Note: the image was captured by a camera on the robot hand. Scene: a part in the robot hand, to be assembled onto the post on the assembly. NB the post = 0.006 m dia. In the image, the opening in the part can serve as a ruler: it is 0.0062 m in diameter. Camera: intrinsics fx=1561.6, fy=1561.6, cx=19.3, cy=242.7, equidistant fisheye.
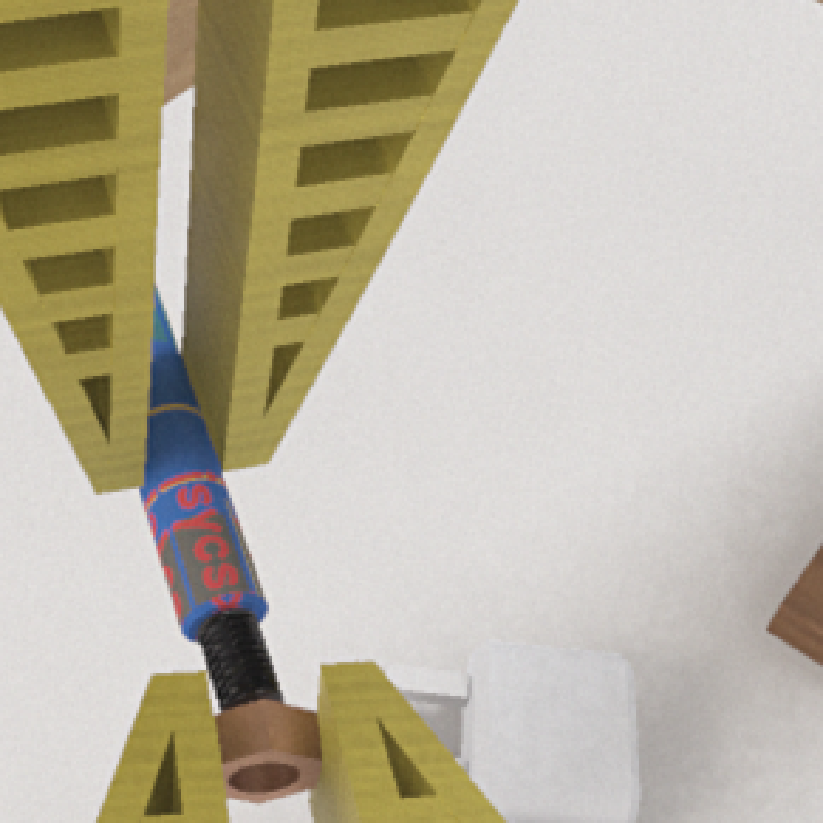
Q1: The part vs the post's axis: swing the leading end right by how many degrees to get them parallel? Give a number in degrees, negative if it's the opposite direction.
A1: -11

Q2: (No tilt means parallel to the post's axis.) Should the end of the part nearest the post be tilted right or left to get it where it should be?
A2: left

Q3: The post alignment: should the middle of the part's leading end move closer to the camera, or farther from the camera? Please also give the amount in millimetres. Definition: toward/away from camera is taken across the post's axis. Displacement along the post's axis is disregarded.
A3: 0.1 mm closer

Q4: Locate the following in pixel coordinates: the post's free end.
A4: (253, 709)

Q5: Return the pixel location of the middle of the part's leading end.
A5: (259, 726)

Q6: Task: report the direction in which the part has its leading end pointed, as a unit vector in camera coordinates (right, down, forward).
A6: [0.00, -0.71, 0.71]

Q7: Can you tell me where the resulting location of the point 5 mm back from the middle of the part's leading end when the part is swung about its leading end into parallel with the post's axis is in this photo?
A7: (274, 775)

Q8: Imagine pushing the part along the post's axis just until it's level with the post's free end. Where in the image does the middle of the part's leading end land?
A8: (253, 709)

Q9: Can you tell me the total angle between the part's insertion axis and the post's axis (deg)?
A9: 11
